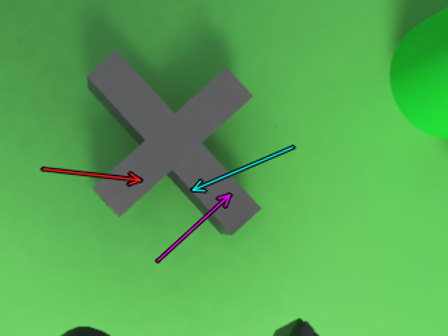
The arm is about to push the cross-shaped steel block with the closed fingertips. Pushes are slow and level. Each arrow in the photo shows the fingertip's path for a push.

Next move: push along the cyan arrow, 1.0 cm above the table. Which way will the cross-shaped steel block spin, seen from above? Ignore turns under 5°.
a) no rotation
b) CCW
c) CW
c
